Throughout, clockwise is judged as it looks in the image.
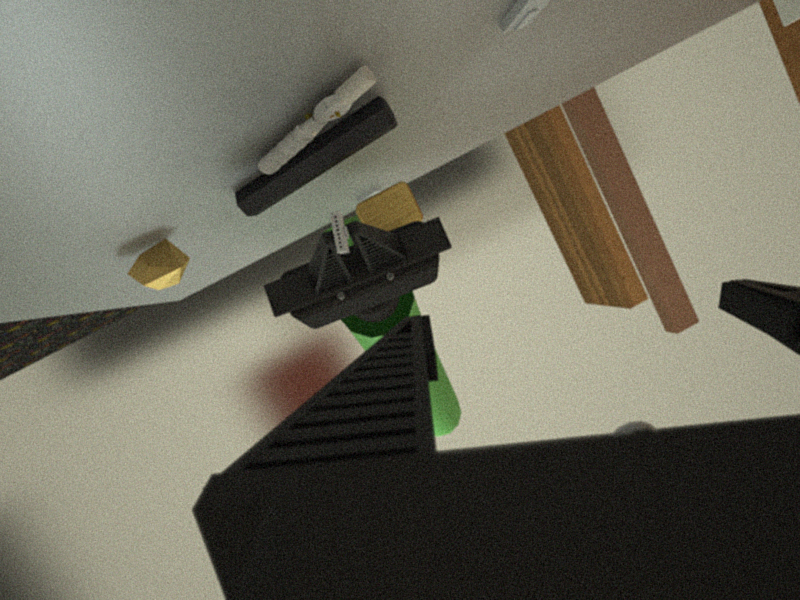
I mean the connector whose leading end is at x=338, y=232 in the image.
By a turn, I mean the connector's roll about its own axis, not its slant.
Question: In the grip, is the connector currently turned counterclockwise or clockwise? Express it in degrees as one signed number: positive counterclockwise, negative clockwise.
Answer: -12

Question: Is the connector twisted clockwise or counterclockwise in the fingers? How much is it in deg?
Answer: Clockwise, 12 degrees
